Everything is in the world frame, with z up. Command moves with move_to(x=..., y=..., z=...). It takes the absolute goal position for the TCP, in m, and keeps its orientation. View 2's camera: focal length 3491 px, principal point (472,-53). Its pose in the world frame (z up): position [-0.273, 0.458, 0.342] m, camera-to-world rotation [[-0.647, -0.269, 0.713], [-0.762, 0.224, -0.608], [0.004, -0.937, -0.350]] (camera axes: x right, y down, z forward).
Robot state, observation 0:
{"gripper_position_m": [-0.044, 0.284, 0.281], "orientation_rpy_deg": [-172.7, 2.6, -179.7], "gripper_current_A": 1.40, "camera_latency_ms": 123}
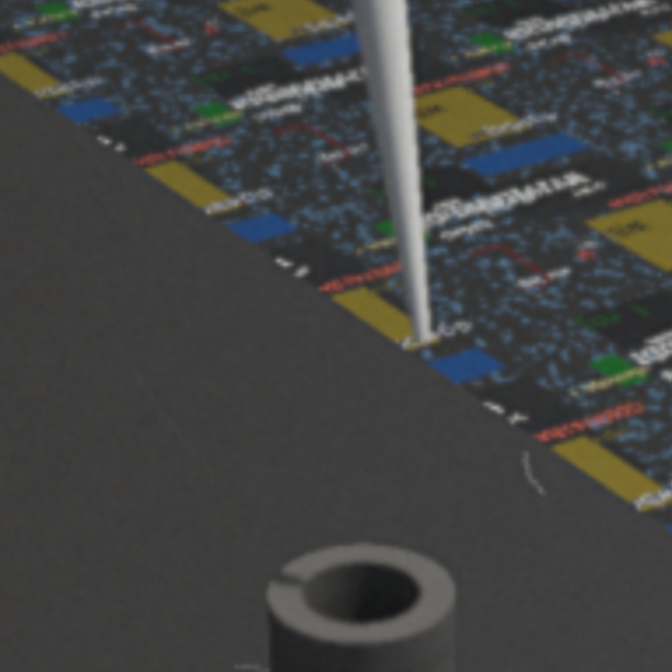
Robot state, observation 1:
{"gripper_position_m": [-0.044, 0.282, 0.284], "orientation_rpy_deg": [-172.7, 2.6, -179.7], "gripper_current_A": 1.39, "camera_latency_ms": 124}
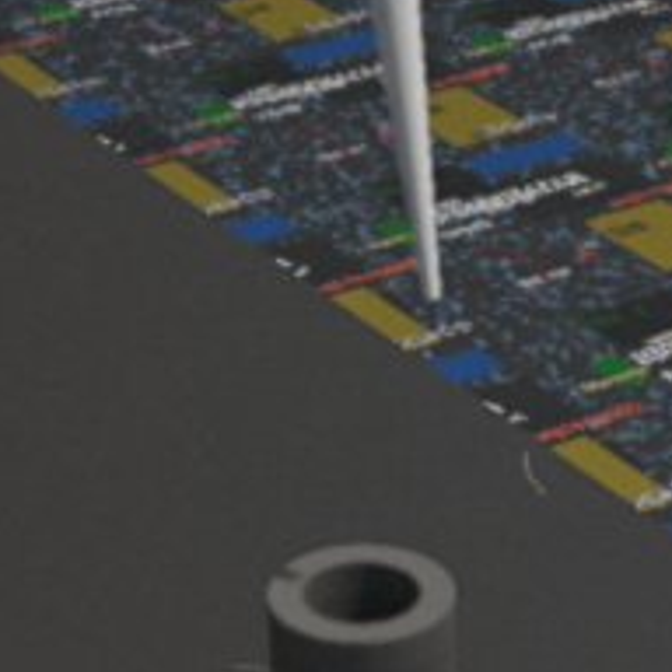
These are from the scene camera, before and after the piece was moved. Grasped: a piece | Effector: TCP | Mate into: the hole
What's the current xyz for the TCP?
[-0.044, 0.282, 0.284]
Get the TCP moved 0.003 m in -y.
move_to(x=-0.044, y=0.279, z=0.284)
